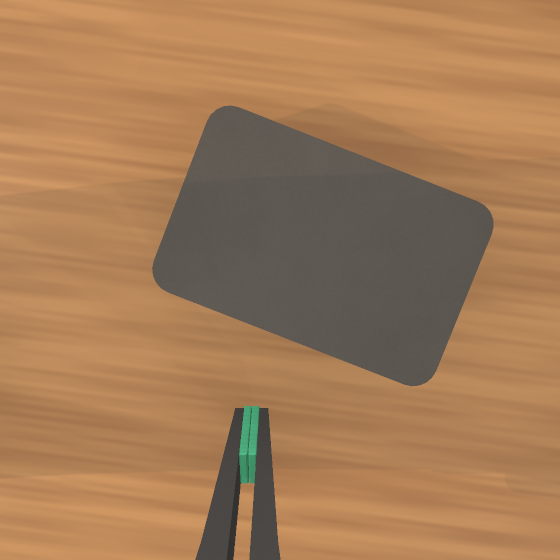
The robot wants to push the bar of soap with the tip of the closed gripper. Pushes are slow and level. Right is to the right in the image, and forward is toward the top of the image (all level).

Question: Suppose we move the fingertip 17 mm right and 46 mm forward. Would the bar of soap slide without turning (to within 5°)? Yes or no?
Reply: Yes
